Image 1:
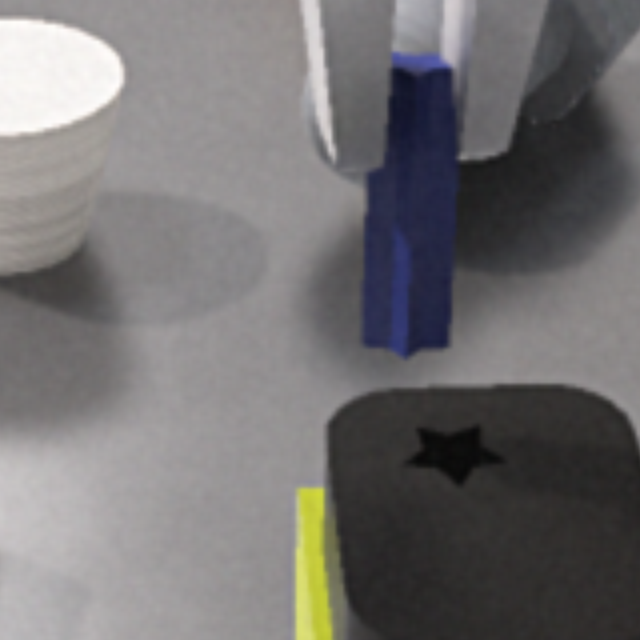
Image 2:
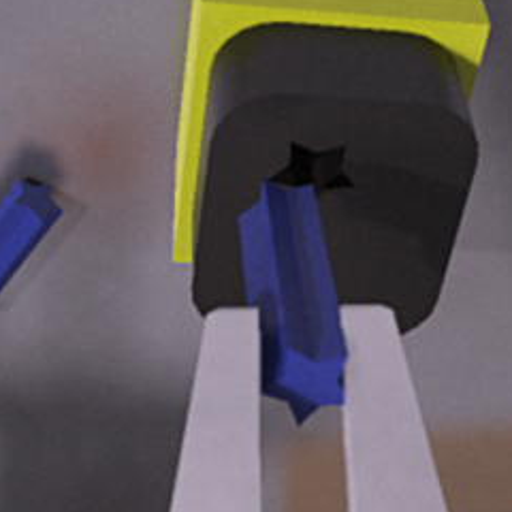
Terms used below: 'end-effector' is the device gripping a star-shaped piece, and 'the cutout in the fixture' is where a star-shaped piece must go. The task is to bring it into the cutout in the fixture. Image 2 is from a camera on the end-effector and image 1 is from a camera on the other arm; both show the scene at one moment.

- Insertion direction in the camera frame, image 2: [-0.05, -0.57, 0.82]

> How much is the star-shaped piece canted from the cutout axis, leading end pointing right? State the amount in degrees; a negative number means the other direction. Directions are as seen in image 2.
-3

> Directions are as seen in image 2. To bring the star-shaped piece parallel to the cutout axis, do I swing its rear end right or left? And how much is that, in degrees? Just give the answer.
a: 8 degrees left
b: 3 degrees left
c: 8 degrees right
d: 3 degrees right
b
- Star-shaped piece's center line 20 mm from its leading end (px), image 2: [295, 301]
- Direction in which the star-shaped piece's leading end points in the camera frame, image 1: [-0.06, 0.93, 0.35]
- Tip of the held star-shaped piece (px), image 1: [405, 342]
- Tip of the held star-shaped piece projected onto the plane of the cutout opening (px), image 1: [400, 431]
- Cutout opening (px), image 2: [313, 172]

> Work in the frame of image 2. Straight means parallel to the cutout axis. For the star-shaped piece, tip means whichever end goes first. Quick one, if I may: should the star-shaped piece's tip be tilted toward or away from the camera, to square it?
Toward

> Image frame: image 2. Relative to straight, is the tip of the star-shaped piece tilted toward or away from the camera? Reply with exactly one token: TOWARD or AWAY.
AWAY
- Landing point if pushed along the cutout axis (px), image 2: [276, 144]
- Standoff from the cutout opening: 13.4 mm
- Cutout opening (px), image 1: [453, 452]

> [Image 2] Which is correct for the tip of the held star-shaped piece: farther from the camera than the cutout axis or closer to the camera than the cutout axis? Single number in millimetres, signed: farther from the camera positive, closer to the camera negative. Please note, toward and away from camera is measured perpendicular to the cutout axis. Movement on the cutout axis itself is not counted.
-5.9
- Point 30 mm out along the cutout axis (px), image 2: [329, 335]
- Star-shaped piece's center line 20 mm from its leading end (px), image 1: [411, 184]
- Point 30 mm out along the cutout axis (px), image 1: [466, 245]

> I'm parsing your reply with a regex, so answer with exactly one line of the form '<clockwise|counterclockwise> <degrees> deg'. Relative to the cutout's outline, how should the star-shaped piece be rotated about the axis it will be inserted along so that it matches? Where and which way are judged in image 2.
counterclockwise 5 deg

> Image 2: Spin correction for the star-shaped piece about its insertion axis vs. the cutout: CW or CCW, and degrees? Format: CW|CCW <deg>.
CCW 5
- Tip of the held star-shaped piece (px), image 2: [280, 210]
